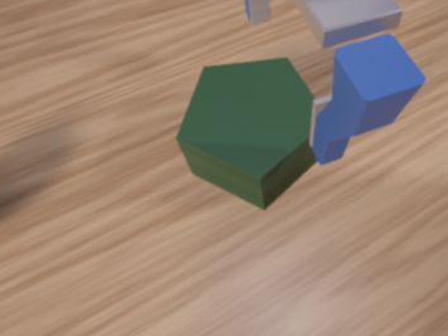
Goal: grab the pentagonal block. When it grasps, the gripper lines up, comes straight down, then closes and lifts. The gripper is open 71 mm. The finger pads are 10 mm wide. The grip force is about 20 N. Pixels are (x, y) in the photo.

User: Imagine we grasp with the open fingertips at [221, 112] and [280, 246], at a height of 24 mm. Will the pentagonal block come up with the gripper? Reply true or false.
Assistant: false
